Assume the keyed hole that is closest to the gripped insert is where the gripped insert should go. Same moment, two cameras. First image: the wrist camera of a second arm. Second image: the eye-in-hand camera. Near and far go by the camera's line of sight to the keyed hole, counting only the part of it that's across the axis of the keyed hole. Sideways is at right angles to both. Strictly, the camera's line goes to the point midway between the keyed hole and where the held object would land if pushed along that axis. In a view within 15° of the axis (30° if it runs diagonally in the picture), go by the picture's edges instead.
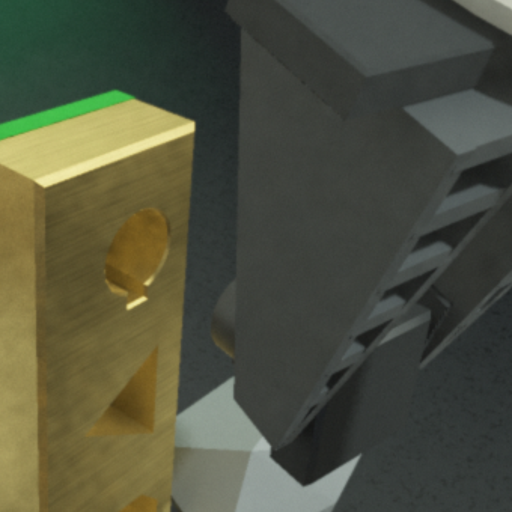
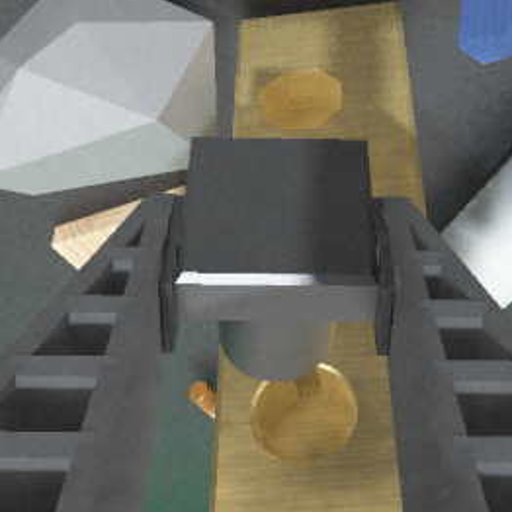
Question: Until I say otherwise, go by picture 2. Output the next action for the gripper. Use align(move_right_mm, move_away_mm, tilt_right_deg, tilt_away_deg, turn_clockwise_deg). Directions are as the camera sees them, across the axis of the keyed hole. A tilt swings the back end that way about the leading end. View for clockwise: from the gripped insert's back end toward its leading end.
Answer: align(0.0, 0.1, -10, 1, 0)
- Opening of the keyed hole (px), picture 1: [139, 252]
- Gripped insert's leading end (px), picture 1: [248, 307]
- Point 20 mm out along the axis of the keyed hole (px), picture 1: [208, 287]
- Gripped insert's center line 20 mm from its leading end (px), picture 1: [319, 360]
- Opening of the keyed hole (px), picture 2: [303, 411]
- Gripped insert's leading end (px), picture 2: [276, 329]
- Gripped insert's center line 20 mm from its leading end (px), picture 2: [277, 257]
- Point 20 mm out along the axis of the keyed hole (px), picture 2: [286, 359]
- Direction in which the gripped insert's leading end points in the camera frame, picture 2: [-0.02, 0.72, 0.69]
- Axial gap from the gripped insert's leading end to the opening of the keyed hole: 30.5 mm
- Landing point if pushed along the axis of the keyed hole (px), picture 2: [303, 411]
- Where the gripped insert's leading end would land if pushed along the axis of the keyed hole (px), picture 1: [139, 252]
